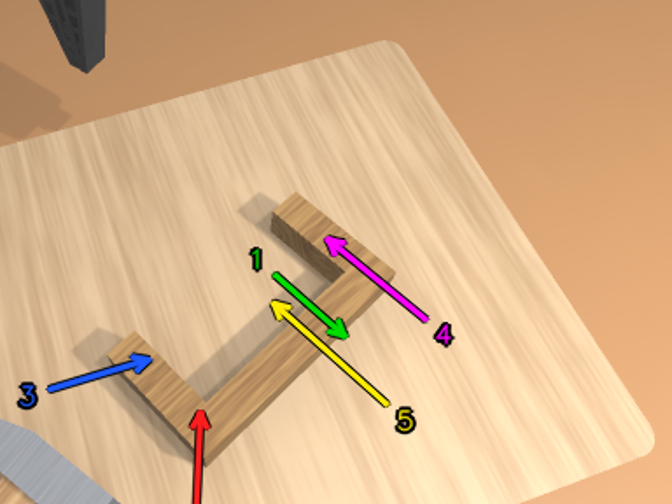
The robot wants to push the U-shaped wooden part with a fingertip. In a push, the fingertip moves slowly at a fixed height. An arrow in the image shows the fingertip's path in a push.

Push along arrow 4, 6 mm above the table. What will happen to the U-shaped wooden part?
It slides, and turns counterclockwise by about 25° (seen from above).
